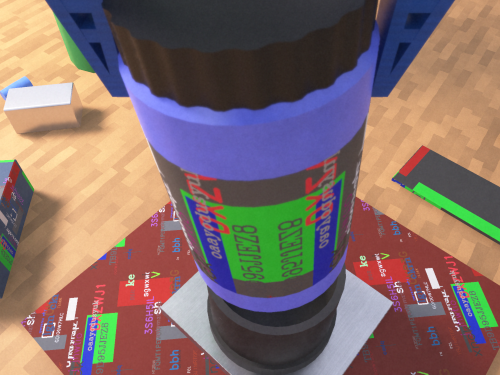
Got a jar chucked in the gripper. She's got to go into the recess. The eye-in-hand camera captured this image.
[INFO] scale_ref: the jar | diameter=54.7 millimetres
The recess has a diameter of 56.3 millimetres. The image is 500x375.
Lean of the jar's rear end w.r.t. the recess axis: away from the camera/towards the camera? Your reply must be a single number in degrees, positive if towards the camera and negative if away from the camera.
1

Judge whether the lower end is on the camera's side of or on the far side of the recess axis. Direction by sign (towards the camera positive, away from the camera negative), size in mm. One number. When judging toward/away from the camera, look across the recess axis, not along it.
12.6

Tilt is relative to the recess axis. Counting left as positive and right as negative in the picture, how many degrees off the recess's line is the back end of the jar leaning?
5°

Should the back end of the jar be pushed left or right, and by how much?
Right, 5°

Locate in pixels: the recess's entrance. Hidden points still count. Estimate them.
(275, 265)

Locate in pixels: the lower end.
(269, 241)

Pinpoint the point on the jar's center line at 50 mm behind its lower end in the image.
(258, 145)

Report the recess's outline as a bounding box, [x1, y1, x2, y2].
[213, 214, 338, 326]

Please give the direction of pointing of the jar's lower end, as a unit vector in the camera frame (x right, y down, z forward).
[0.09, 0.62, 0.78]

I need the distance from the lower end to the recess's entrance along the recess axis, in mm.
40.9 mm

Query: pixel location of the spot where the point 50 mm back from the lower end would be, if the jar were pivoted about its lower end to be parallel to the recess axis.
(276, 144)

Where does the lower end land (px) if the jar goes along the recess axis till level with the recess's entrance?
(266, 290)
